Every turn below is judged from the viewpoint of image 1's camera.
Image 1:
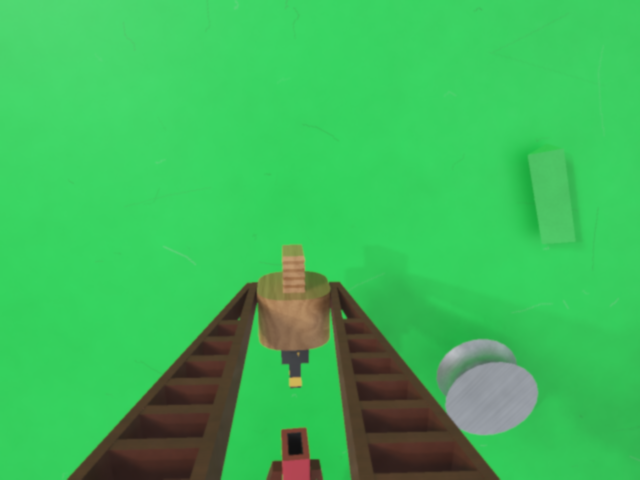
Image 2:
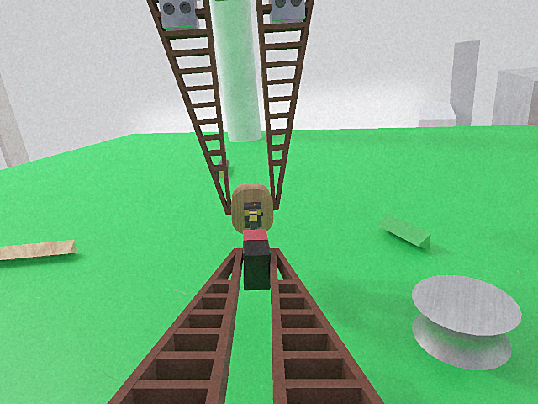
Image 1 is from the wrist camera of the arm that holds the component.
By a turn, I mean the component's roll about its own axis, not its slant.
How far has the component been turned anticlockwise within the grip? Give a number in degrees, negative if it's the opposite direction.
3
